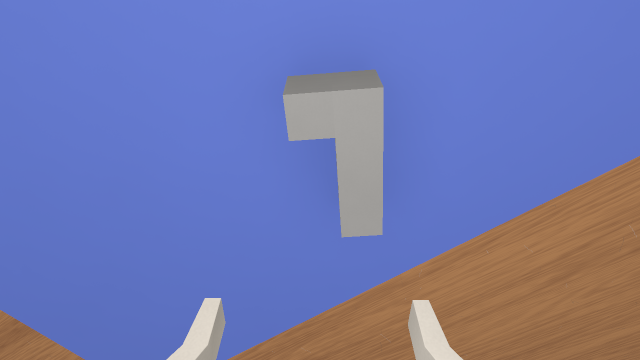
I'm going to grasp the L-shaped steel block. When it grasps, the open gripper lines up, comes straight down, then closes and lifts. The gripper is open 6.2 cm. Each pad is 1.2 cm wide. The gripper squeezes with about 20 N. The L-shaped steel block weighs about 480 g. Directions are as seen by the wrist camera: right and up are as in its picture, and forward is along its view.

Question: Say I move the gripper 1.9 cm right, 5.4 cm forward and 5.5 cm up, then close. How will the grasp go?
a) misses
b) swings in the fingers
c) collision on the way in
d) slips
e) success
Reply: e

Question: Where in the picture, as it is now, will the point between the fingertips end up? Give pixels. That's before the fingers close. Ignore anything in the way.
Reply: (358, 156)

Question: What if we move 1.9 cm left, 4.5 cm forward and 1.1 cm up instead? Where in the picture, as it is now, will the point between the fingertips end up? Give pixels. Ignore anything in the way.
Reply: (275, 252)

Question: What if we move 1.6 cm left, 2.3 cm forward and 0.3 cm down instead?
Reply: (277, 300)

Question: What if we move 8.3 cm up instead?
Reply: (316, 61)

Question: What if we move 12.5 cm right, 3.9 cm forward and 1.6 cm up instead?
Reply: (604, 244)

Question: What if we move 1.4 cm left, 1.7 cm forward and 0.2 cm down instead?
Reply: (280, 300)

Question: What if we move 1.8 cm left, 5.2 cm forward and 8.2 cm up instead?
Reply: (279, 97)
